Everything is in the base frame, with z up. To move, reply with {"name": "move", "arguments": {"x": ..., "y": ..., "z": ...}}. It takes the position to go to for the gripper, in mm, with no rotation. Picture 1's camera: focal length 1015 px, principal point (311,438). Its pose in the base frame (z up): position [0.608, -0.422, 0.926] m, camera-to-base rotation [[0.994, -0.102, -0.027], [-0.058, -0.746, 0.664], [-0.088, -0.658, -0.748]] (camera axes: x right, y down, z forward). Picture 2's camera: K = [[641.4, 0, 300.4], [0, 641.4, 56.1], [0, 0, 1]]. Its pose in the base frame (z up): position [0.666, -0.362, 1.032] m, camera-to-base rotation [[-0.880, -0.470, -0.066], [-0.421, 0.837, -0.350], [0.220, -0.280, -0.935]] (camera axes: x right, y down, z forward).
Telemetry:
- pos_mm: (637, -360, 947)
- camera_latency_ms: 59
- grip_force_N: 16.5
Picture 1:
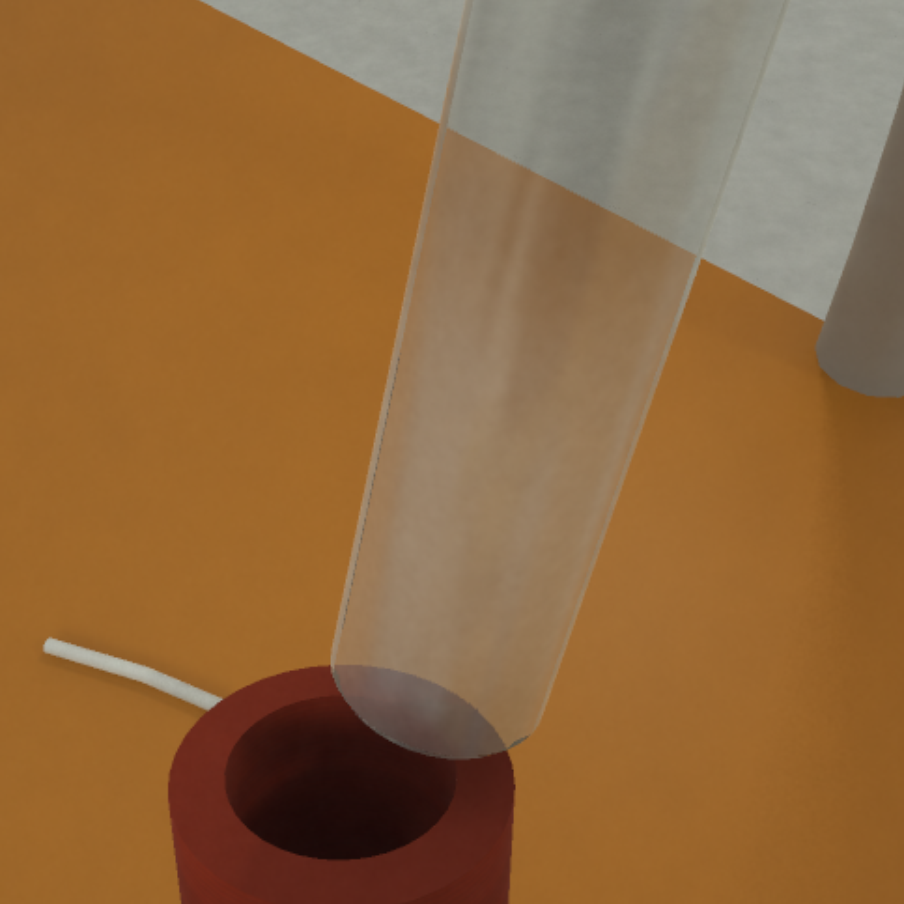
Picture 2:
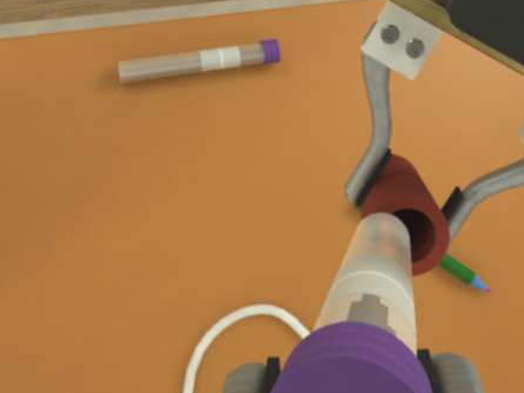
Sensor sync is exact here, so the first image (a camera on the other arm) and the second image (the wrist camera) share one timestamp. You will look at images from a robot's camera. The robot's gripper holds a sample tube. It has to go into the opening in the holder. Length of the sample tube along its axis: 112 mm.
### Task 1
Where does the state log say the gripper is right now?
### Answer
(637, -360, 947)
